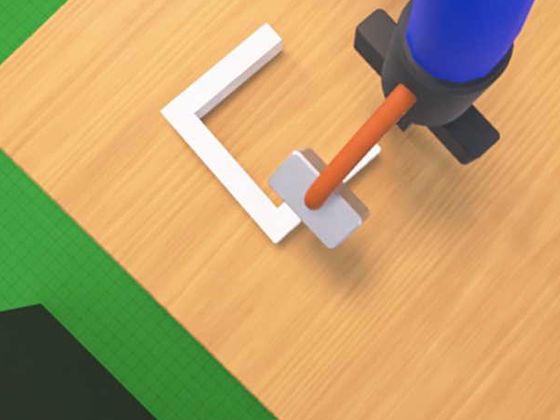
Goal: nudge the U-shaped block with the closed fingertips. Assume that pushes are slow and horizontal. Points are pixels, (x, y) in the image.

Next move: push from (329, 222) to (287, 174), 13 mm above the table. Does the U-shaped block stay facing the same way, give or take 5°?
Yes.
